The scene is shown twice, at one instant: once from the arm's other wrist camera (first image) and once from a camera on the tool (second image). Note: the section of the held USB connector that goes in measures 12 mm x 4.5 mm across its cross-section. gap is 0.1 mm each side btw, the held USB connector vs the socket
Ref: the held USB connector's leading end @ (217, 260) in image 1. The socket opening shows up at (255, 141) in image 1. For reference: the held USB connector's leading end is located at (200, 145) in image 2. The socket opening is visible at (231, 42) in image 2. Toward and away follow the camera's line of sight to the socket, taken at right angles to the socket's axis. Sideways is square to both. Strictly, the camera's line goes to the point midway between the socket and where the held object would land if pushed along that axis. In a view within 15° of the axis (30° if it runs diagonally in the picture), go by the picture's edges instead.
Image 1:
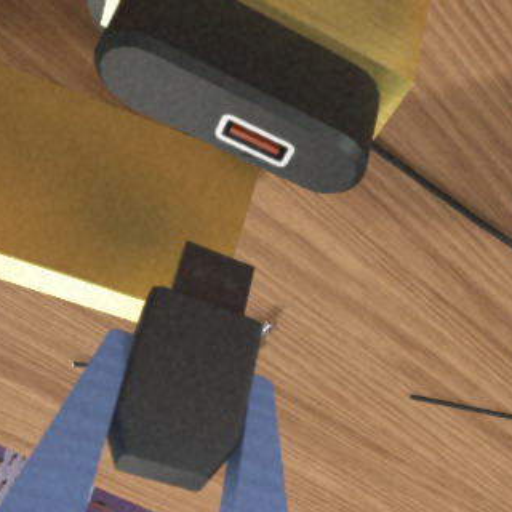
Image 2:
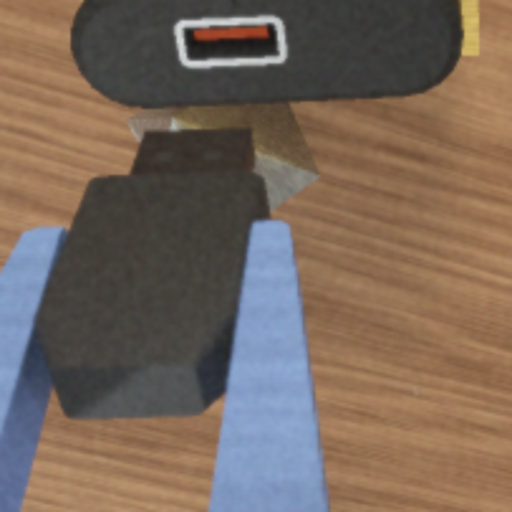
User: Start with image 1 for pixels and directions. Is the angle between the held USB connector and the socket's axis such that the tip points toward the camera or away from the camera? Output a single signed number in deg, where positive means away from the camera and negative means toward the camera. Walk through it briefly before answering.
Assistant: If it were straight, the held USB connector would be seen about 55° from end-on
It's seen about 51° from end-on
Its back end leans 55 - 51 = 4° toward the camera, so its tip points away from the camera
So: 4

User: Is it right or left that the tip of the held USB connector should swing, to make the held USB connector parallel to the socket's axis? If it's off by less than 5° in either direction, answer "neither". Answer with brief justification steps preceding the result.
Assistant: Tip at (217, 260)
30 mm back along its center line: (178, 413)
If it were straight, that would be at (168, 417)
The difference has a component of 8.1 px right
At about 6.91 px/mm, that's 8.1 / 6.91 = 1.2 mm
Its back end leans asin(1.2 / 30) = 2° that way, so its tip points left
So: neither
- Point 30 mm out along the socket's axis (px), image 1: (215, 267)
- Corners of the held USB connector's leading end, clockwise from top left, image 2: (144, 129), (251, 126), (256, 160), (151, 163)
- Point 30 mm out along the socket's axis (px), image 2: (199, 151)
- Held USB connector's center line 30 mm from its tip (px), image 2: (150, 318)
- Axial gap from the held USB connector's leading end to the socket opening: 28.4 mm
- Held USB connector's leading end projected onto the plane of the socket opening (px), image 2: (230, 42)
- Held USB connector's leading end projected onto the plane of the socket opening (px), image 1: (255, 141)
